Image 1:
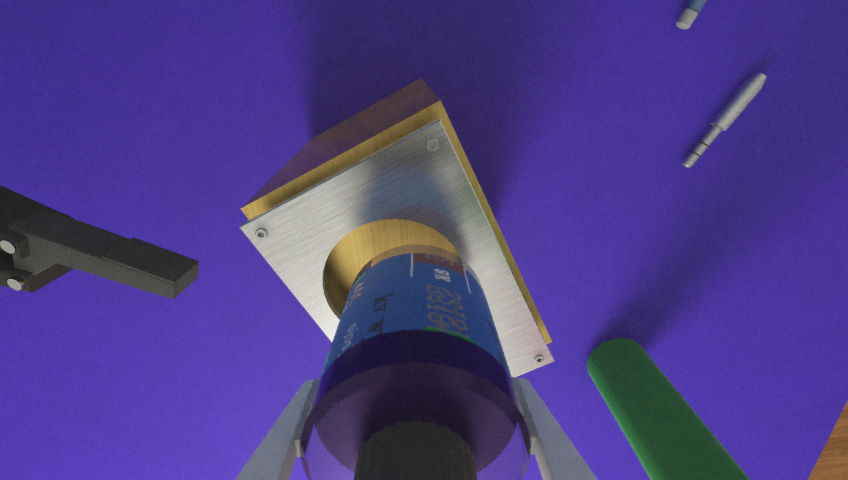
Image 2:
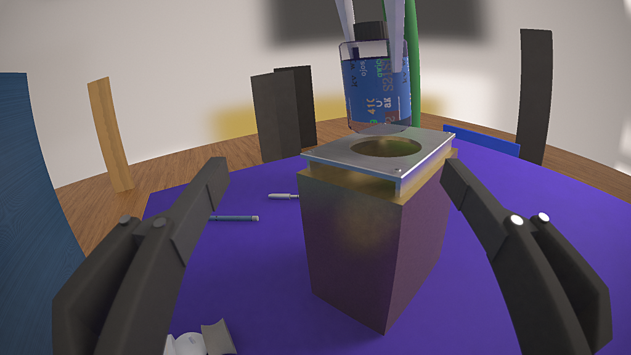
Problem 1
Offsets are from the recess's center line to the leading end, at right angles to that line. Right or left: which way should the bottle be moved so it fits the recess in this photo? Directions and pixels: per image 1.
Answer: left
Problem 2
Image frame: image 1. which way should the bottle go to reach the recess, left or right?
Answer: left
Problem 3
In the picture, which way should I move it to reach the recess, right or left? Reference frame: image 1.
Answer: left
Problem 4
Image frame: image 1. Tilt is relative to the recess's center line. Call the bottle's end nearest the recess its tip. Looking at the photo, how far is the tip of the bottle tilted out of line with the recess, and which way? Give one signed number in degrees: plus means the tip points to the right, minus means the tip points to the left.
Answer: 3°
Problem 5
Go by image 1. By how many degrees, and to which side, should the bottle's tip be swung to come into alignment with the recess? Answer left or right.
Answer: 3 degrees, left
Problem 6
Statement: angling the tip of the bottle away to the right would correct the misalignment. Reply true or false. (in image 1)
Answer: false
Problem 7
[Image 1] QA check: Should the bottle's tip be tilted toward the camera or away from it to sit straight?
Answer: The tip should be tilted 5° toward the camera.
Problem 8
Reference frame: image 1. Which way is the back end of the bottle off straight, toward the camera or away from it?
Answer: Toward the camera, by 5°.
